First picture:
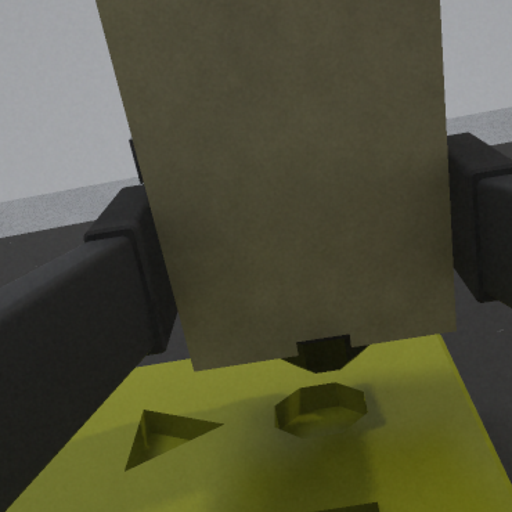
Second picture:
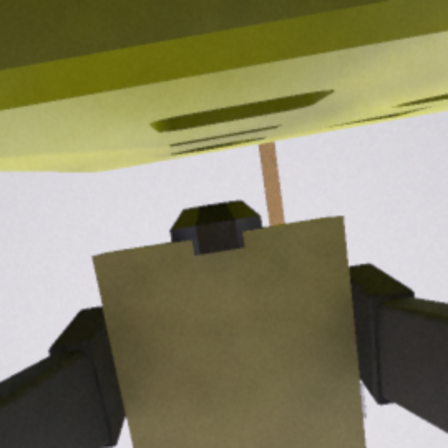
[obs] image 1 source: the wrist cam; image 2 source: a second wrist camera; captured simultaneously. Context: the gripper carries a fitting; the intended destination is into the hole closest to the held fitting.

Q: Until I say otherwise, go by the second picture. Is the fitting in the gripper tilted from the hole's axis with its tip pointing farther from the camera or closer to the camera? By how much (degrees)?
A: 4° farther

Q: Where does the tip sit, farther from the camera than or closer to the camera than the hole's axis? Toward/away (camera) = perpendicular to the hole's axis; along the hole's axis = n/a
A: farther

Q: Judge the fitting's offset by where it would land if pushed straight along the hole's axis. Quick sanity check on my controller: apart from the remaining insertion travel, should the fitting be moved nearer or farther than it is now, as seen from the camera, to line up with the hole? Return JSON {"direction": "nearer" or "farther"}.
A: {"direction": "nearer"}
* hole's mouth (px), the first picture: (320, 408)
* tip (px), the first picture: (325, 355)
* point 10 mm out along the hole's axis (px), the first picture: (312, 366)
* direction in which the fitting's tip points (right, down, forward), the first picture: [0.14, 0.87, 0.47]
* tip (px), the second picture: (212, 204)
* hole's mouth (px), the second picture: (217, 146)
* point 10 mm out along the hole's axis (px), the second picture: (226, 199)
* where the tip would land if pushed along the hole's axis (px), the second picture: (203, 149)
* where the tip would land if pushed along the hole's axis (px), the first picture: (333, 399)

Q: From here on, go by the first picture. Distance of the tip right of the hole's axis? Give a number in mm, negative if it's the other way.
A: 3

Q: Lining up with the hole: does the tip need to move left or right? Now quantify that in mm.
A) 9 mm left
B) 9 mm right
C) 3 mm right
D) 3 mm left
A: D
